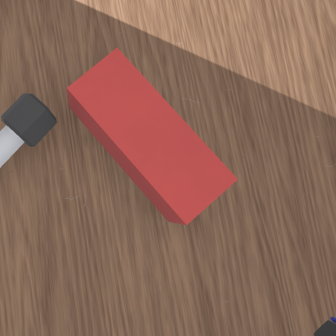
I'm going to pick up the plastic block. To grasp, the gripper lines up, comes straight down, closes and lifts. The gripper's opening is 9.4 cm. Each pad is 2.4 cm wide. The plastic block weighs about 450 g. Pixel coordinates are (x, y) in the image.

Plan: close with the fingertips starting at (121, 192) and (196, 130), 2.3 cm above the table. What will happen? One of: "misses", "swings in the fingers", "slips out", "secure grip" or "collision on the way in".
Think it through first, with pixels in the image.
Way in: clear.
The fingers overlap it by 3.3 cm from their tips.
Width at the pads: 5.8 cm
Once gripped, the pads press on it head-on.
Weight: about 450 g
Center of mass: (144, 139), 2.5 cm horizontally from the middle of where it's gripped
The pads can hold that.
Answer: secure grip
